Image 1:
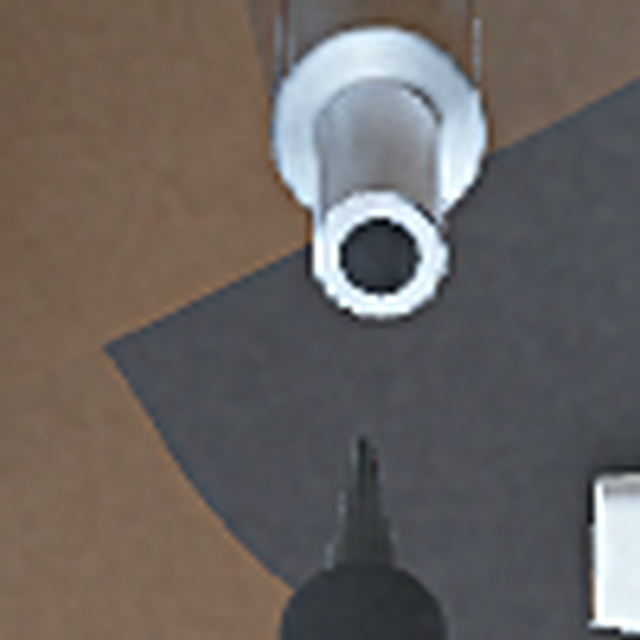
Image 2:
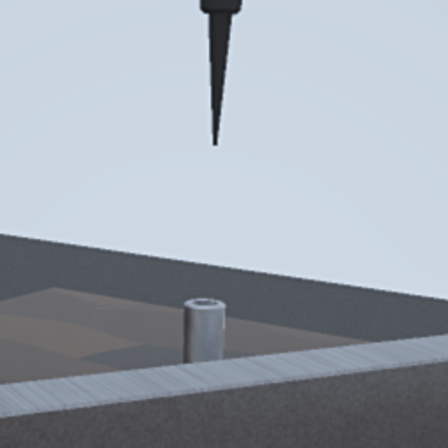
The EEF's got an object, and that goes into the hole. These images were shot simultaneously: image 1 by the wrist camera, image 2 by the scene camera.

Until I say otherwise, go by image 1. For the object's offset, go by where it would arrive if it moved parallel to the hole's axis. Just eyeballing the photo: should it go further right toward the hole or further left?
It should go further right.
